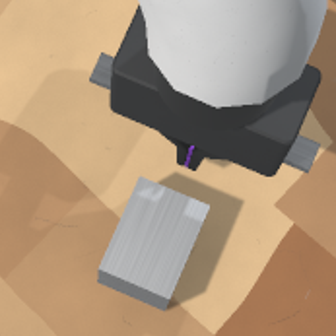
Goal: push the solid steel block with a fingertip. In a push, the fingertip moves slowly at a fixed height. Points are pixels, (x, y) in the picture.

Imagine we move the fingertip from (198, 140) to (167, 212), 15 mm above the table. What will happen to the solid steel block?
It slides along with almost no turn.
